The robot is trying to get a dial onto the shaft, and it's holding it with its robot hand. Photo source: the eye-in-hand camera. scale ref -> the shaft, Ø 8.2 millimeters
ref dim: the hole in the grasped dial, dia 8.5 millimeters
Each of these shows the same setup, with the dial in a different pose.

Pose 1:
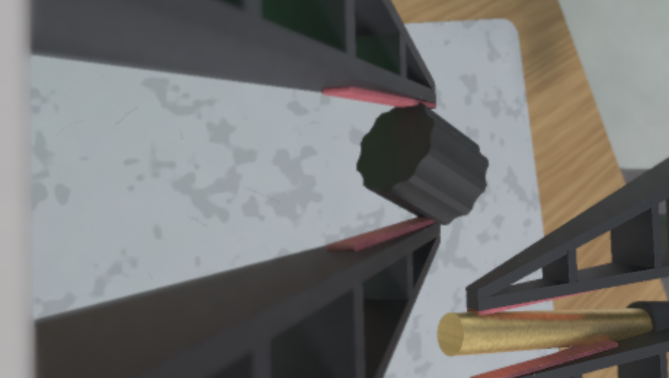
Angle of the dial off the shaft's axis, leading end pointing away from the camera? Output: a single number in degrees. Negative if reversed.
12
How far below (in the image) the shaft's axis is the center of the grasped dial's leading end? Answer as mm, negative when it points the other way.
-29
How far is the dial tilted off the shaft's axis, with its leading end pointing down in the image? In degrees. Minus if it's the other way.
15
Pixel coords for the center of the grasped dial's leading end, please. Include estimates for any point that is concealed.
(451, 181)

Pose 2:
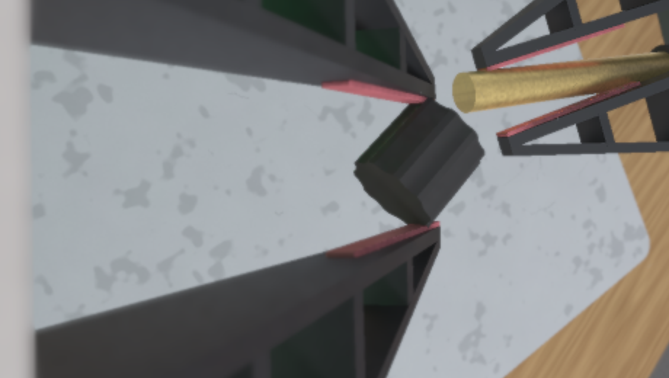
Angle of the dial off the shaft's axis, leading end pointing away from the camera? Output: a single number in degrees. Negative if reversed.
1
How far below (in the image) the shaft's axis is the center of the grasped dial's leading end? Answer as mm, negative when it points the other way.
7
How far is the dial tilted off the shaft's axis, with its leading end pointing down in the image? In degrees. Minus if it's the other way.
-35
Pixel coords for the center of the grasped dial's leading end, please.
(446, 132)

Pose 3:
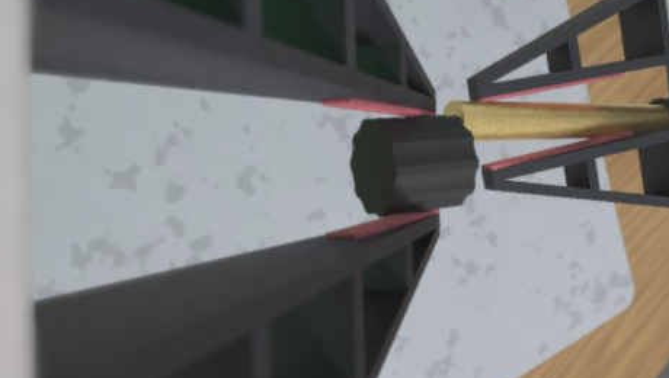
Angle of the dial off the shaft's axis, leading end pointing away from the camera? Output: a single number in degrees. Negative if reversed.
2
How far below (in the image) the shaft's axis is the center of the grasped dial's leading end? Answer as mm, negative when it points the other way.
8
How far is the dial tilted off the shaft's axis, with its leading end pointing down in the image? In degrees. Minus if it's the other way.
-3
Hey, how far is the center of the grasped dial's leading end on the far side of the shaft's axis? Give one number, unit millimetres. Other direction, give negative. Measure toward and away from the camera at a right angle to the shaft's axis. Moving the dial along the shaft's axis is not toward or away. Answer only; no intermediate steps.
-1
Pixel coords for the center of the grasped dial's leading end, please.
(451, 160)

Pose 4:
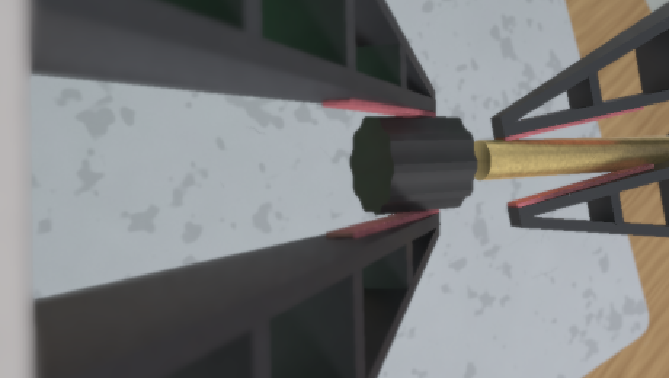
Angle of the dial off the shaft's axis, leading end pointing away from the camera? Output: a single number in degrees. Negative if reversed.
0
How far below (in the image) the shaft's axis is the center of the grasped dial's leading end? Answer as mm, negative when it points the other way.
0
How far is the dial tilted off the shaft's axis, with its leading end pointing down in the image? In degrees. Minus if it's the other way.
0
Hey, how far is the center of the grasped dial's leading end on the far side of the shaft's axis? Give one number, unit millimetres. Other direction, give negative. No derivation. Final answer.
0
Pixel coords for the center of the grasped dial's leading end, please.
(451, 161)

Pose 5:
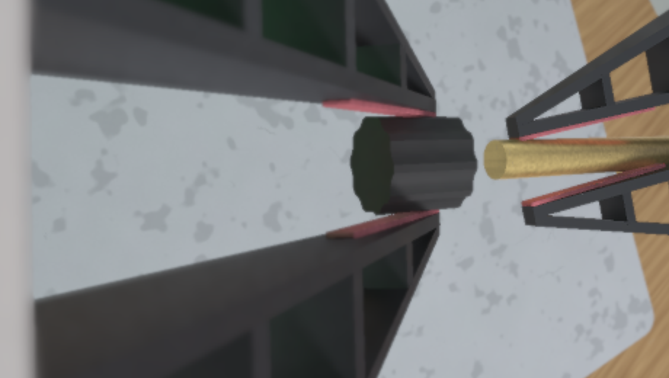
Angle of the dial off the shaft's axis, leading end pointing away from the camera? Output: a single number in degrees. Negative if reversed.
0
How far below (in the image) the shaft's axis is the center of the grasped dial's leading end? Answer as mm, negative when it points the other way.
0
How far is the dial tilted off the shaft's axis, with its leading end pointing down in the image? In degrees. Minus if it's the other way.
0
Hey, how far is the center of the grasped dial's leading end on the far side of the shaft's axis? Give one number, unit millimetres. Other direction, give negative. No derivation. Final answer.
0
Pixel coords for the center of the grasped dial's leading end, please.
(451, 161)

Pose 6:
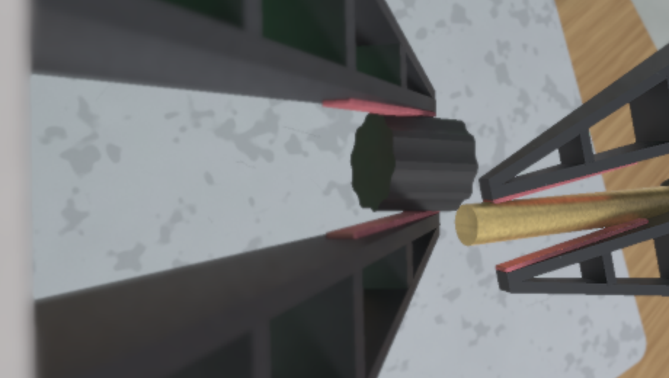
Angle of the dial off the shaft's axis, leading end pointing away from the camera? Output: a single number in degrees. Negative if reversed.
1
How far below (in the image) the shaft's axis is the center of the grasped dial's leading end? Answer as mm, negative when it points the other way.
-12
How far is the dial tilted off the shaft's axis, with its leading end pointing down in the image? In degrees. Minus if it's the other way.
4
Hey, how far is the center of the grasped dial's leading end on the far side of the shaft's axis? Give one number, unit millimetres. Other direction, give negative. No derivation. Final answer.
0
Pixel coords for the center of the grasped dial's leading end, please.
(451, 164)
